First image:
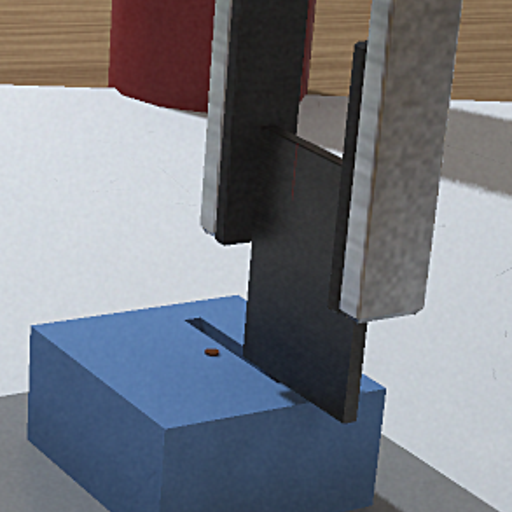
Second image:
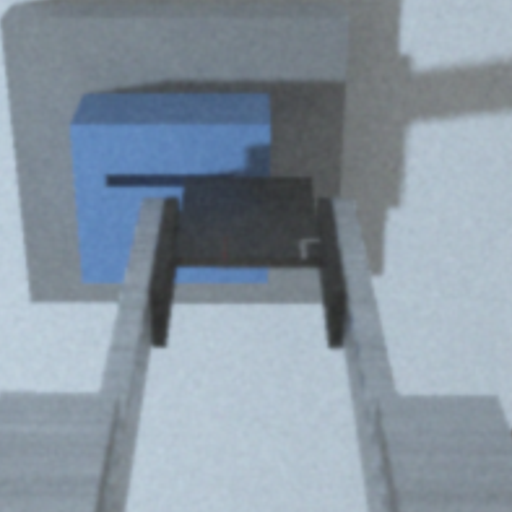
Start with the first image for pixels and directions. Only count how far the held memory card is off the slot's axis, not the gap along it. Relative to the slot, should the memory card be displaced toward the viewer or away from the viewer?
Away from the viewer

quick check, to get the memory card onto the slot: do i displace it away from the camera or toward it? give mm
away from the camera, 12.4 mm

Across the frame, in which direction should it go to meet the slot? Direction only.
left

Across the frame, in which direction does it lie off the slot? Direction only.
right
